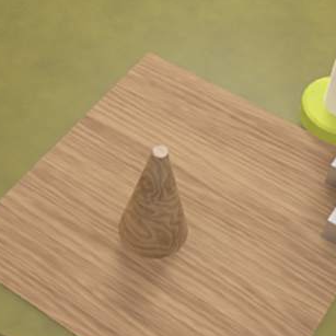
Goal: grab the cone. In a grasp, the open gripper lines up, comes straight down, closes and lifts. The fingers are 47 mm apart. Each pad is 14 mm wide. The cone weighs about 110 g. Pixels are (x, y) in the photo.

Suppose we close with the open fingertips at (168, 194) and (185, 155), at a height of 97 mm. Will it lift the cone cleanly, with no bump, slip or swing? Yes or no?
No
